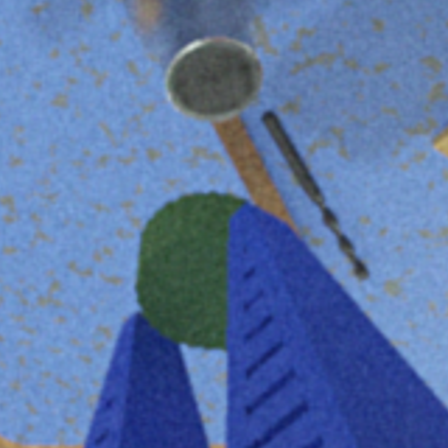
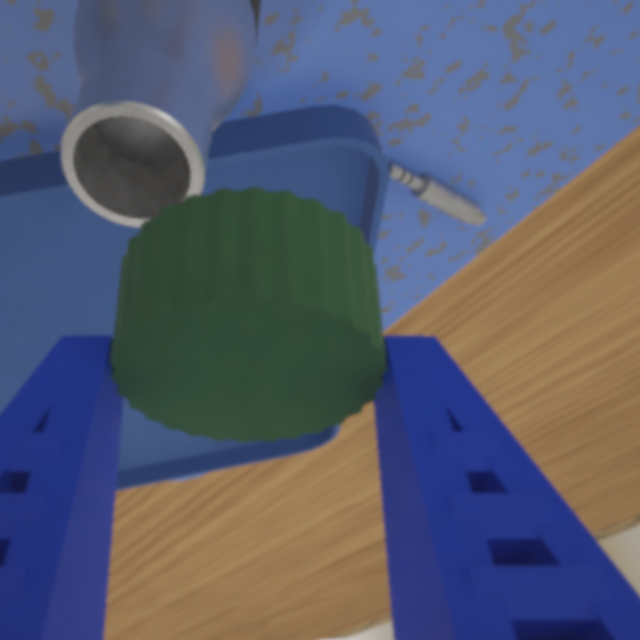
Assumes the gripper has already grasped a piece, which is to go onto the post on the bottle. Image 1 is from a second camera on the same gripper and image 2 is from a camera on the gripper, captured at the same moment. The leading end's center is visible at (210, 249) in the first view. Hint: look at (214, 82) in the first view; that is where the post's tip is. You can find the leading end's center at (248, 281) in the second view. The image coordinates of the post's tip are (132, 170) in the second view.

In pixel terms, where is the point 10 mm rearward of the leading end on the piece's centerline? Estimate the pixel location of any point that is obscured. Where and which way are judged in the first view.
(210, 289)

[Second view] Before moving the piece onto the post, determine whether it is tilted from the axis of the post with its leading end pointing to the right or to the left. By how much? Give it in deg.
Left, 5°

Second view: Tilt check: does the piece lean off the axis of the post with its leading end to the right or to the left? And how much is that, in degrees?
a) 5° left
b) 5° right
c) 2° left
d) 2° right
a

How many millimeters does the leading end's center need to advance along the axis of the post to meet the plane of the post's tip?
26 mm

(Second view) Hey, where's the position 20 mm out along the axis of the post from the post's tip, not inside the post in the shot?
(102, 283)

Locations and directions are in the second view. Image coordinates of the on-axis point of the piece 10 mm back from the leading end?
(248, 371)

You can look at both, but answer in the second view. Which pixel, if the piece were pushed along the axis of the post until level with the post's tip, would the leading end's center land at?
(263, 127)

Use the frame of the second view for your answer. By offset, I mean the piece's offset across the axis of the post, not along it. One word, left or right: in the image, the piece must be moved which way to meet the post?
left

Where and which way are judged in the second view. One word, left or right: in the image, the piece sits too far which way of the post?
right

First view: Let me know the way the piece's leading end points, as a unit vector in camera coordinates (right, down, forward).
[0.12, -0.47, 0.87]

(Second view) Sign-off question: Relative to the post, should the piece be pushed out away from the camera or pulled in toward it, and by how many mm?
Out away from the camera, 10 mm

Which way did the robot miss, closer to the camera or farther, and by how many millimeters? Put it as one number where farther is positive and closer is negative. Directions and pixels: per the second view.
-10 mm

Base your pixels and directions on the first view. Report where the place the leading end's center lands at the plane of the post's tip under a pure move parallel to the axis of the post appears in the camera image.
(188, 158)

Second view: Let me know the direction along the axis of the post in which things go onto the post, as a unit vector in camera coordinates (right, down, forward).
[0.06, -0.80, 0.59]

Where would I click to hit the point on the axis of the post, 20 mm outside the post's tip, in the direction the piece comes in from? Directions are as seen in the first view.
(234, 146)

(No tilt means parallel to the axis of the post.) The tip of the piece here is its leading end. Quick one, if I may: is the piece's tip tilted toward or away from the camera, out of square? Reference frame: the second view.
Toward

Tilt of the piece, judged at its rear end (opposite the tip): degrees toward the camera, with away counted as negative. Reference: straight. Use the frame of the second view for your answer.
-8°
